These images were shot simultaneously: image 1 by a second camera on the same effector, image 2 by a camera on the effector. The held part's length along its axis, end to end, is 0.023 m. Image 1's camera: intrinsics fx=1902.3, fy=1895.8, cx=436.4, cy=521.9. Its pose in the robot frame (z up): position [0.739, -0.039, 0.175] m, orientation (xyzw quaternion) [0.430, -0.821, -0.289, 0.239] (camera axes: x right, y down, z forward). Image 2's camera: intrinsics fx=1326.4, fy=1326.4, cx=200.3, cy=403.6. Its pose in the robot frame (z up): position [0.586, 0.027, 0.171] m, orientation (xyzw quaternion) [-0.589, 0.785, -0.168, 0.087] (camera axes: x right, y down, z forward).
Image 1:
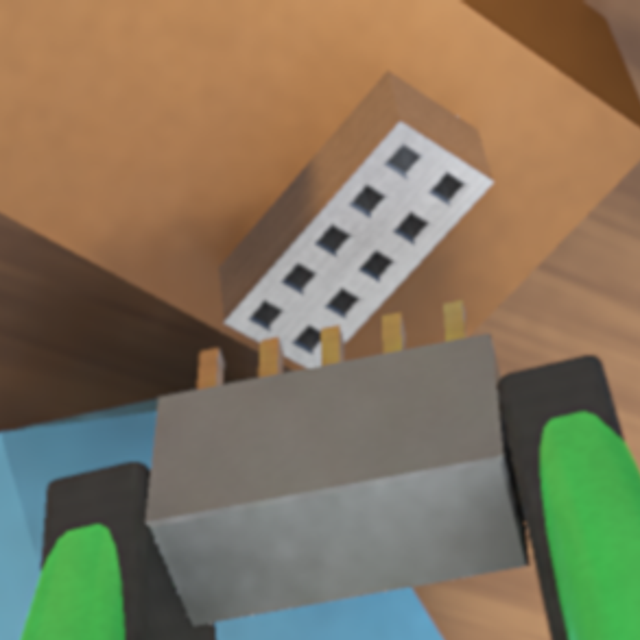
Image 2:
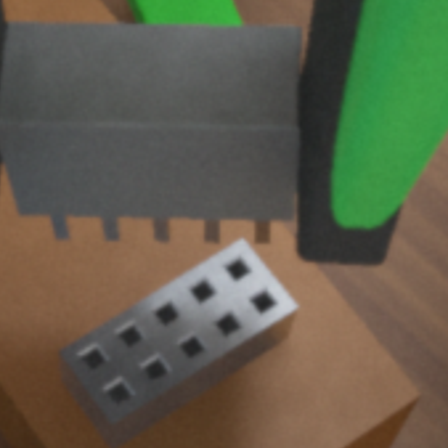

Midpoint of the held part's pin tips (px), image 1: [339, 357]
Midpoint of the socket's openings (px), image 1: [356, 253]
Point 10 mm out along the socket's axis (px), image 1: [369, 319]
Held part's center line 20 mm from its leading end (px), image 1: [340, 520]
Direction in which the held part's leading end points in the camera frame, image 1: [-0.04, -0.67, 0.74]
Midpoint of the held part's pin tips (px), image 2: [164, 214]
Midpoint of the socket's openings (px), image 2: [179, 328]
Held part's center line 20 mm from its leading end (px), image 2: [151, 93]
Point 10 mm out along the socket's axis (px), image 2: [183, 289]
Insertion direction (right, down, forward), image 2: [-0.06, 0.37, 0.93]
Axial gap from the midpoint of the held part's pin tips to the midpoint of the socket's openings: 19.1 mm
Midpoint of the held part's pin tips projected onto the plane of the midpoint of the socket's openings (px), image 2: [158, 296]
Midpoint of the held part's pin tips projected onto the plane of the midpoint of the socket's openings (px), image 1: [317, 226]
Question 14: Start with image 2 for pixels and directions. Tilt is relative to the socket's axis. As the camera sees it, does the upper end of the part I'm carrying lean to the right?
No
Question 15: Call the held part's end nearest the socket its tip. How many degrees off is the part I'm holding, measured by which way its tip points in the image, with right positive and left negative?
6°
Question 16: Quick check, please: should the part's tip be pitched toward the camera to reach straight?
No
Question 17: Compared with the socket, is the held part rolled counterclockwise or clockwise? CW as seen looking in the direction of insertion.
Clockwise
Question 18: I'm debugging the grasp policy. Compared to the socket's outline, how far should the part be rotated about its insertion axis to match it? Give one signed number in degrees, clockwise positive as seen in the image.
-38°
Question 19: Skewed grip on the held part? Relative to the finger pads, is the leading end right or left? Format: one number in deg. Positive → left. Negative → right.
-4
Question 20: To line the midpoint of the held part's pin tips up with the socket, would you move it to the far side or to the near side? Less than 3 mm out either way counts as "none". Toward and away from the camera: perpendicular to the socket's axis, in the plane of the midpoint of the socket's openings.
Near side
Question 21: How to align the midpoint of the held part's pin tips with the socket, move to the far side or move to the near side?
Near side
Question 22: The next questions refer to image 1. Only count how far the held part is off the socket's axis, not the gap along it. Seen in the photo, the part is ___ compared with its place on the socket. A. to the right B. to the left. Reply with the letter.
B
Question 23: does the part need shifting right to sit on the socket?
yes
